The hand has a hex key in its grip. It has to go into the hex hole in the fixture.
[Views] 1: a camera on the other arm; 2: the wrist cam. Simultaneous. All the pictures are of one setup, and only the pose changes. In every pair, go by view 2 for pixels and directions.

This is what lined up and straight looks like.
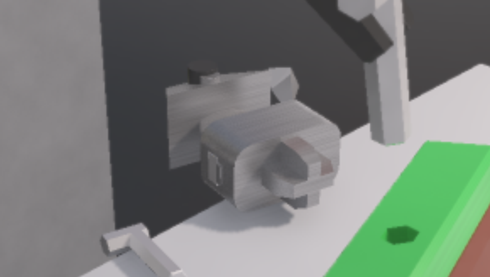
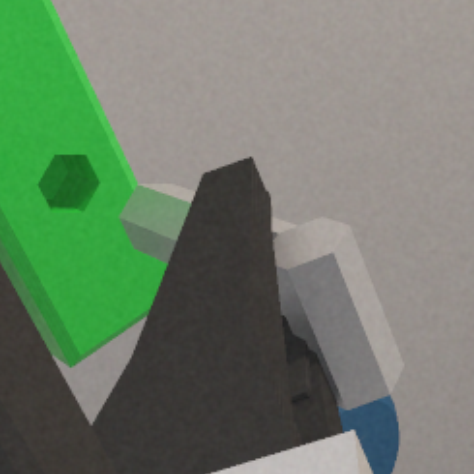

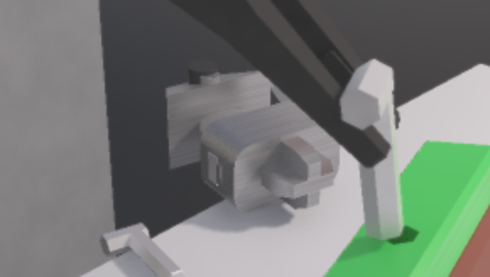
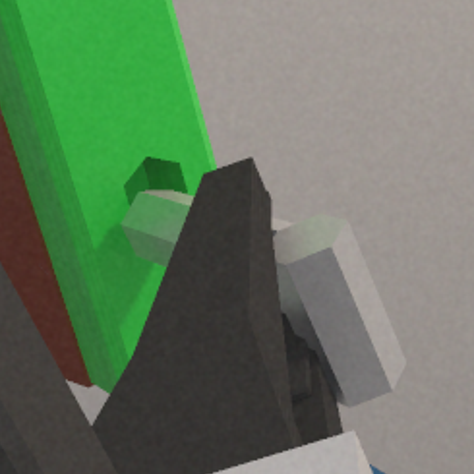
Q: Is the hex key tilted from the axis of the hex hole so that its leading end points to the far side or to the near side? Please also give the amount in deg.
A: 0°
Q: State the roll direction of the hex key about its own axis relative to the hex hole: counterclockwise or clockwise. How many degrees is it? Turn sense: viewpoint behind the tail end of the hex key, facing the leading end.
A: Counterclockwise, 10°
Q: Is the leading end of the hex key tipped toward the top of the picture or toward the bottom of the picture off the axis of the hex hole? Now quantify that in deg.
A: 0°
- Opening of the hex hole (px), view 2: [156, 191]

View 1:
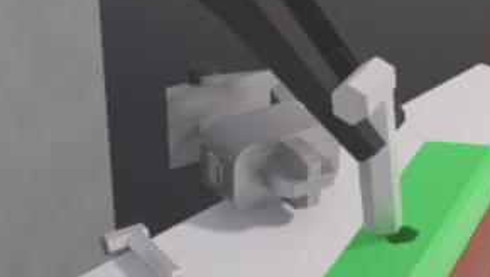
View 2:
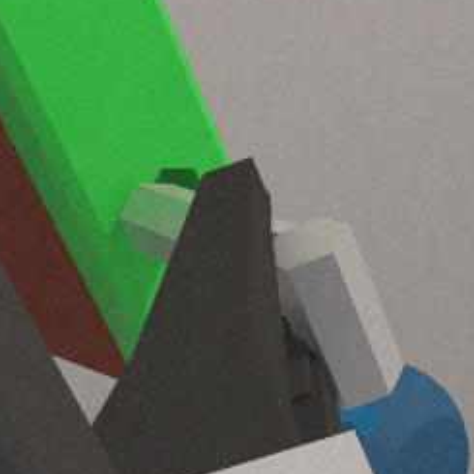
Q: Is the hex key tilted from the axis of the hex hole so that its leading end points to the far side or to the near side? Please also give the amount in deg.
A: Far side, 1°
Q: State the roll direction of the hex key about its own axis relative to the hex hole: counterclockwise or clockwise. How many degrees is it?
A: 0°
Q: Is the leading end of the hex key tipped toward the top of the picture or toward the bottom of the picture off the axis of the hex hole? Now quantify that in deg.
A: Down, 1°
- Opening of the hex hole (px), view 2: [176, 200]

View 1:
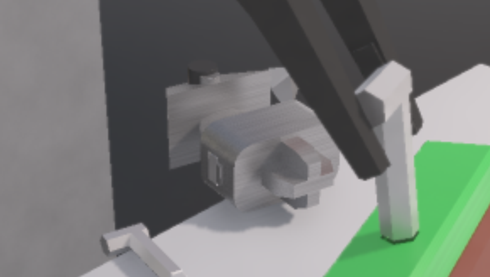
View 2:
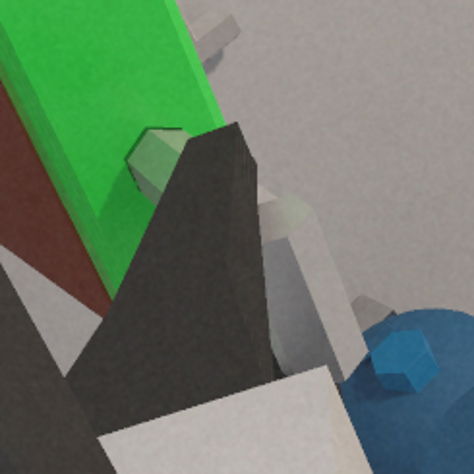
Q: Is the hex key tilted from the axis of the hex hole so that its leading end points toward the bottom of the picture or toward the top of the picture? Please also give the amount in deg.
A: 0°
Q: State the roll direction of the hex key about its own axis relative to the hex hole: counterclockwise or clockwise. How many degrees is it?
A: 0°
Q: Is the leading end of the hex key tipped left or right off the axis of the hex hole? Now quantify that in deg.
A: 0°
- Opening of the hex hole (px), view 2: [160, 159]

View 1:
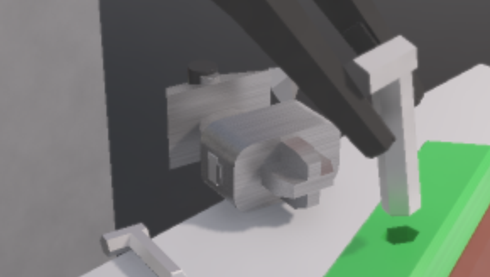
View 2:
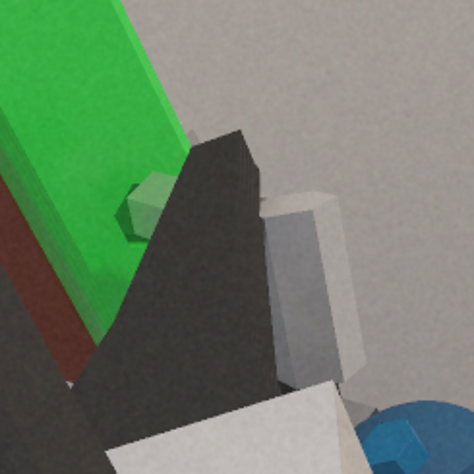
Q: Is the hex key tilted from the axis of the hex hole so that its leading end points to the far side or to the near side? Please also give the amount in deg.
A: Far side, 1°
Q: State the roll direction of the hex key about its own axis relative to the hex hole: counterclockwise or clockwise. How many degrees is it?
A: Clockwise, 15°
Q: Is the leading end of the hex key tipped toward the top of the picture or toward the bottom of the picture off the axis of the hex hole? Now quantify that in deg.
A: Down, 1°
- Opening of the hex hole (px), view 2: [149, 215]

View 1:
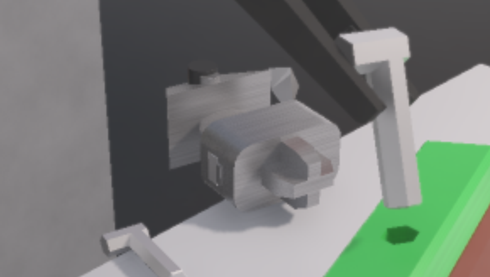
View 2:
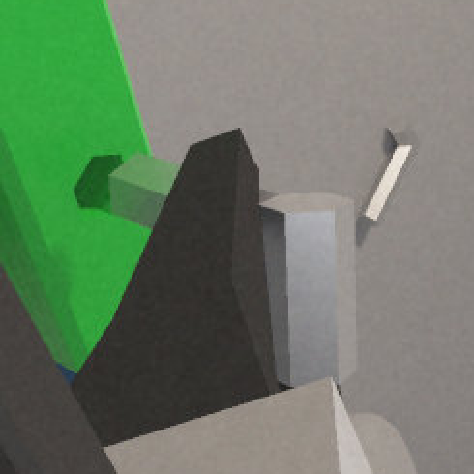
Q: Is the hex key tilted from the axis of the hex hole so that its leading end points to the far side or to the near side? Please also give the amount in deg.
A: Far side, 18°
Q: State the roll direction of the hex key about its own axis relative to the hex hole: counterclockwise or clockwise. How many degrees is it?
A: Clockwise, 23°
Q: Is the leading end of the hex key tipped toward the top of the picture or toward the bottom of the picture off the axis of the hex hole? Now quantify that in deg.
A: Down, 2°
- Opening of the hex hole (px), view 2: [102, 186]
